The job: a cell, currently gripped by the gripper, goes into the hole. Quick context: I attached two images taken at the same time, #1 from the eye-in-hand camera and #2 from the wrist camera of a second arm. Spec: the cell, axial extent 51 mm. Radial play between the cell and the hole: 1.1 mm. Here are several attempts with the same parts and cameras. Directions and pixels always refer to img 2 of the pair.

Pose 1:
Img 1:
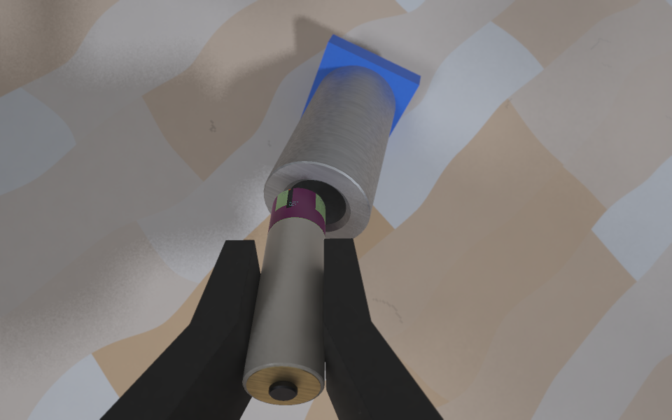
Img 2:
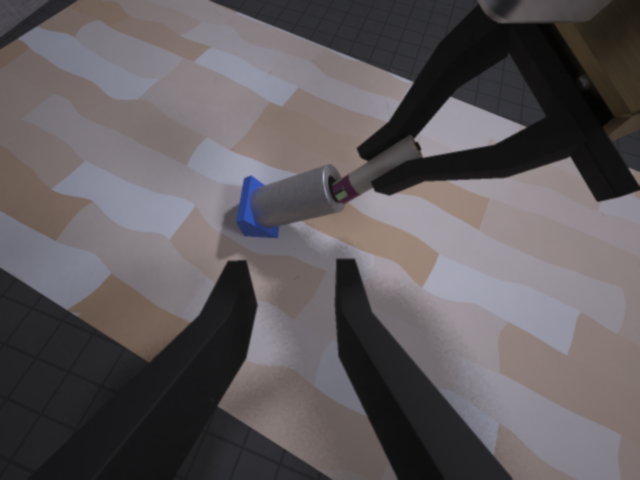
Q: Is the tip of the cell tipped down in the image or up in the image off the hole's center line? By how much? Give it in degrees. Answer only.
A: 15 deg down
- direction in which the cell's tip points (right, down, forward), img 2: [-0.75, 0.38, 0.53]

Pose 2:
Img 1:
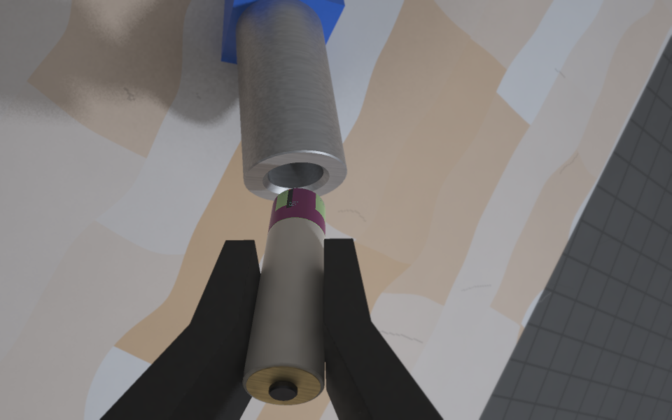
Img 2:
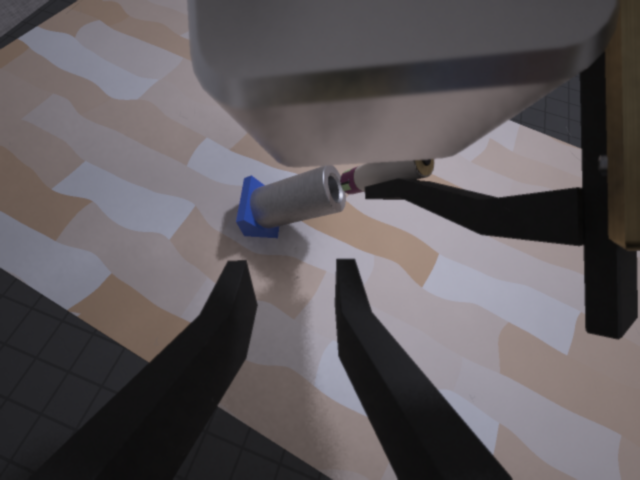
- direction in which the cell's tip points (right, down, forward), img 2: [-0.54, 0.00, 0.84]

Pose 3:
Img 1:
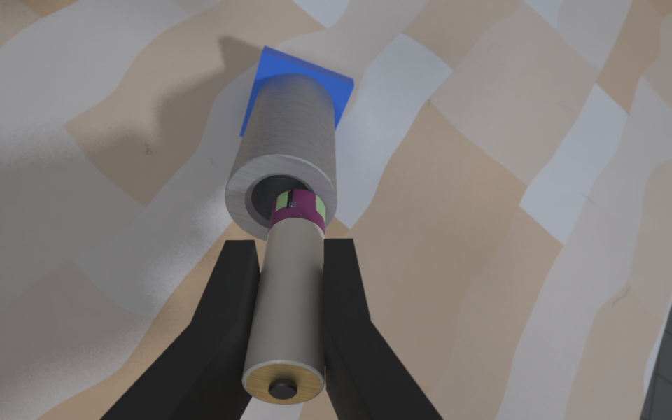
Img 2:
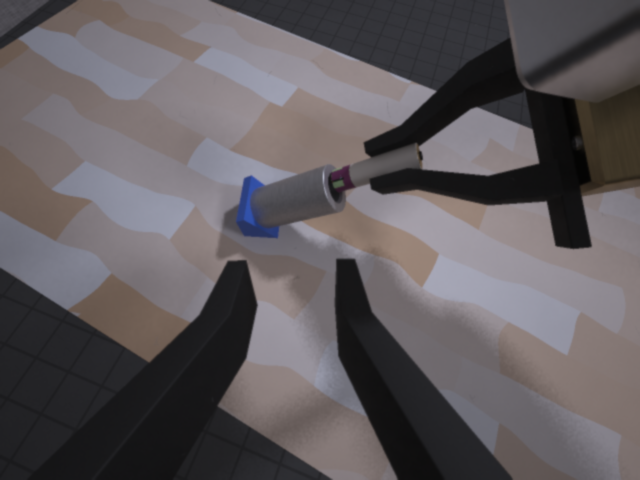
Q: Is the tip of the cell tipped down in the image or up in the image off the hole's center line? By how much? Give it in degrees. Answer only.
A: 0 deg
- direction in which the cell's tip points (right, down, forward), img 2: [-0.85, 0.15, 0.50]

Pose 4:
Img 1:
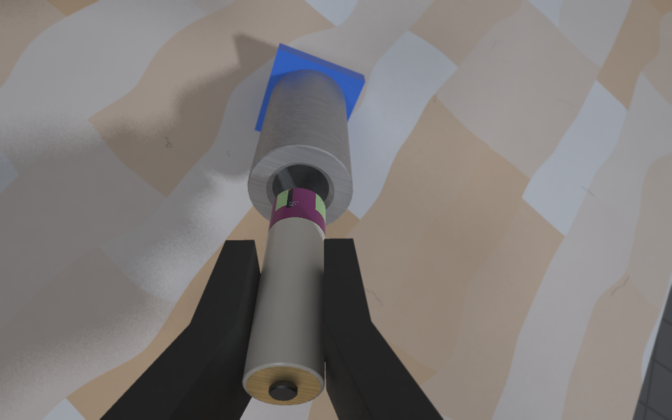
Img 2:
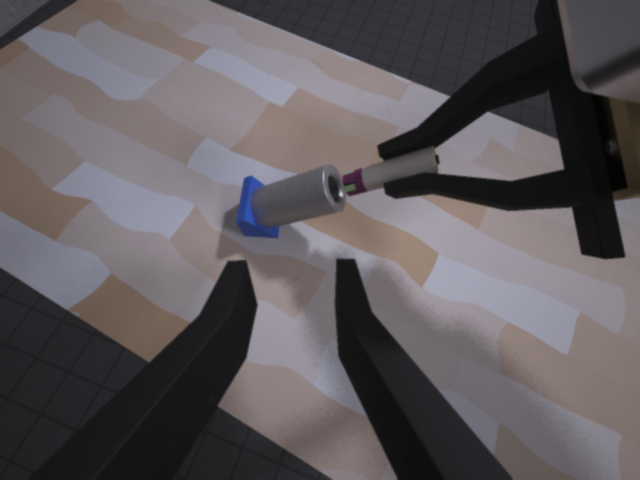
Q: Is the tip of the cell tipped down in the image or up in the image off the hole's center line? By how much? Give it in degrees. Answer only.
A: 0 deg
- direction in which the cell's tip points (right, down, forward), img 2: [-0.86, 0.15, 0.49]
